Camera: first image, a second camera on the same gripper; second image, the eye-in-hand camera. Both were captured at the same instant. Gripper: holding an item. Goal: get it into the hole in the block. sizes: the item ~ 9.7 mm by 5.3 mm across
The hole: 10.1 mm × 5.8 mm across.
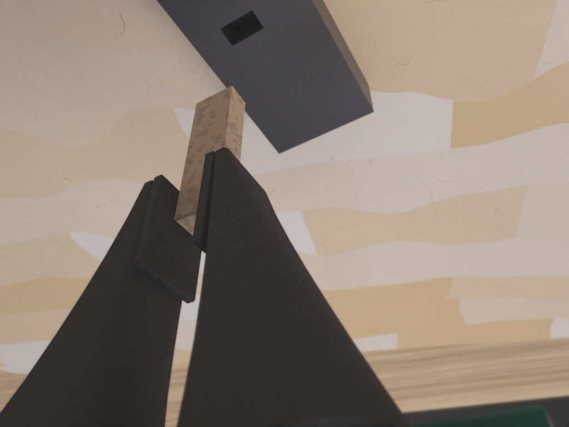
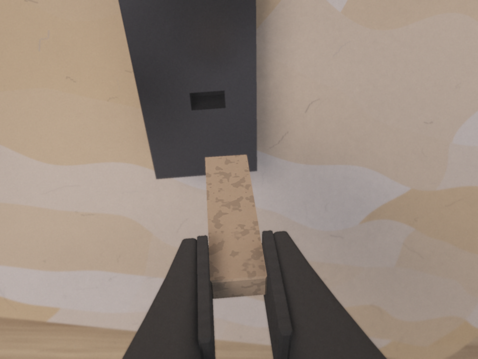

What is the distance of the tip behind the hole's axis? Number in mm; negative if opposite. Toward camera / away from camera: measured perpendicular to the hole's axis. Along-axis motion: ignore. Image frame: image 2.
+0.3

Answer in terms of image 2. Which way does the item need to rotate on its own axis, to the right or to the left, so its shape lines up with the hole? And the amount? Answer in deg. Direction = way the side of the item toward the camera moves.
left, 1 deg
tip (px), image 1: (221, 102)
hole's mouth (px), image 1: (241, 28)
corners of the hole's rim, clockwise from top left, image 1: (219, 28), (251, 10), (263, 28), (232, 45)
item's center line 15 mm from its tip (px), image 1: (214, 146)
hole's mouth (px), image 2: (207, 100)
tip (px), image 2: (226, 164)
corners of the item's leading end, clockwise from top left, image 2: (205, 156), (246, 153), (246, 171), (206, 174)
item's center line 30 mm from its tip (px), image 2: (236, 265)
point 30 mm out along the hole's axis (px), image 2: (211, 163)
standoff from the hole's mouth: 30.2 mm
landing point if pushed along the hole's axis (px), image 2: (219, 100)
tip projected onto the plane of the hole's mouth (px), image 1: (230, 33)

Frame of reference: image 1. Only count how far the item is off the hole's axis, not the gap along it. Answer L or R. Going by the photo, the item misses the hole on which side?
L

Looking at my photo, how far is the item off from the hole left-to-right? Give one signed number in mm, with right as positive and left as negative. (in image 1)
-2.8 mm
